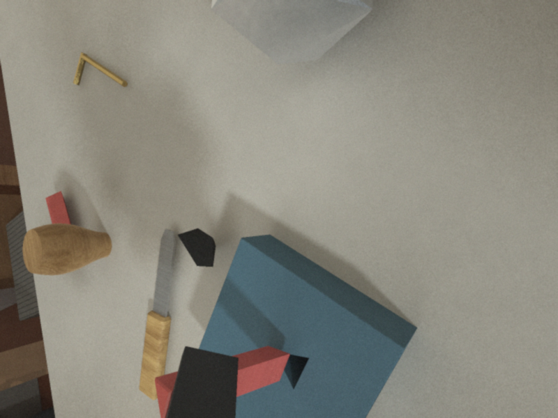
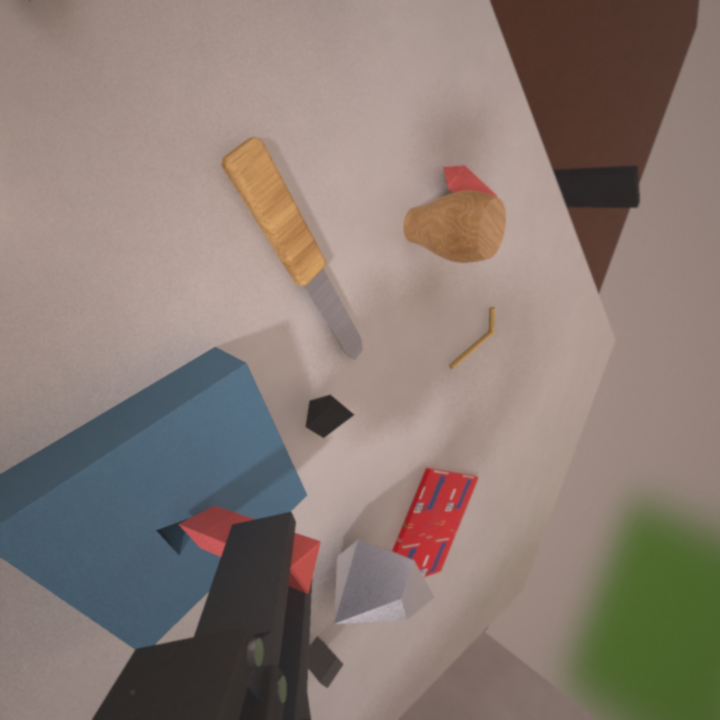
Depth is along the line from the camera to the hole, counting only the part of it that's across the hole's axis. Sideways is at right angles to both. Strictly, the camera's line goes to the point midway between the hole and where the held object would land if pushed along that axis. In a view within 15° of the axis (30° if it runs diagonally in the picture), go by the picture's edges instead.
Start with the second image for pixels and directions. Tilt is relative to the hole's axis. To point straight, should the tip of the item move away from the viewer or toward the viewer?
toward
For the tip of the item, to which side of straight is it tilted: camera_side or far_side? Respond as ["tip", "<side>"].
["tip", "far_side"]
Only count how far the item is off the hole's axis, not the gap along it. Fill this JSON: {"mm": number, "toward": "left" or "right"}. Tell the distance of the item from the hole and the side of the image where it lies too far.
{"mm": 5.8, "toward": "right"}
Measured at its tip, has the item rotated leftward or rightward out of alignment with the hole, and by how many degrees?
Leftward, 17°
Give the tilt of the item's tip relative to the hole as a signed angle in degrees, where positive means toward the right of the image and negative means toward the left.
-17°
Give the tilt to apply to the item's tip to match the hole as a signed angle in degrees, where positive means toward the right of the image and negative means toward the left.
+17°
